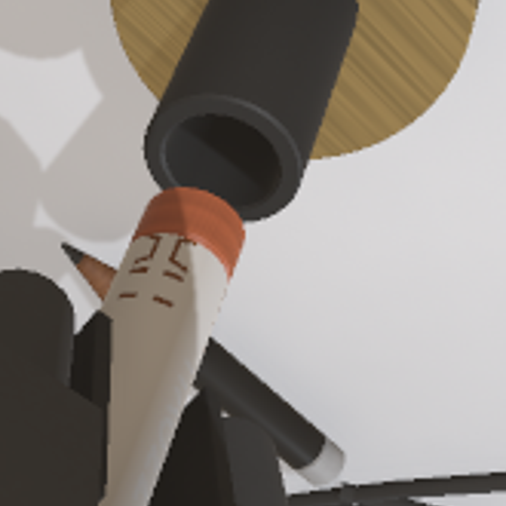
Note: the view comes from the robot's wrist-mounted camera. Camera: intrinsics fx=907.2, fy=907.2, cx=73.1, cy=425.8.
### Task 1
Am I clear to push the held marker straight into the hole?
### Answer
Yes. It's lined up and straight, so slide it straight in.
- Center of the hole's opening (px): (219,165)
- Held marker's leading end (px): (196,221)
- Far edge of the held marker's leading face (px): (185,248)
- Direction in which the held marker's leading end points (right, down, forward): [0.35, -0.81, 0.46]
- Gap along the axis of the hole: 10.3 mm
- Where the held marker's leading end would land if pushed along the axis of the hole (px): (219,165)
